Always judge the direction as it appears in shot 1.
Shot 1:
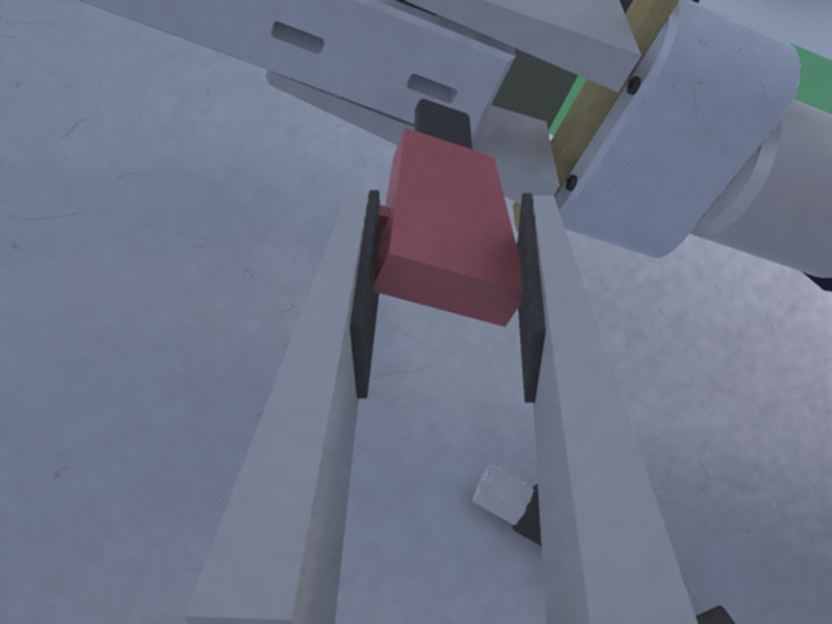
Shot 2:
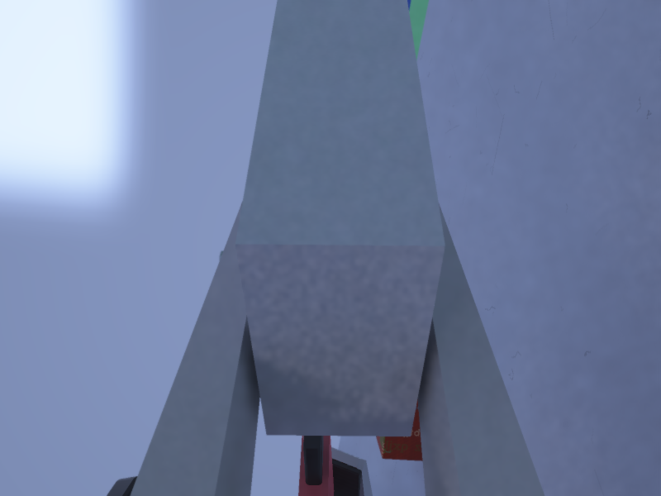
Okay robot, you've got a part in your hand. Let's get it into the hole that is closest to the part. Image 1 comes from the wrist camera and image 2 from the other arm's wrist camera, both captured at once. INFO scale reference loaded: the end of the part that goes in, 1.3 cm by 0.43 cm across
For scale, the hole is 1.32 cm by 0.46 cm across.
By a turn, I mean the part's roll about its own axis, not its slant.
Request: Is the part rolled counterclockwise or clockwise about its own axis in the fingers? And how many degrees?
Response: 21.5 degrees clockwise

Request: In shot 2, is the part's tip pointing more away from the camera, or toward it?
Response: Toward
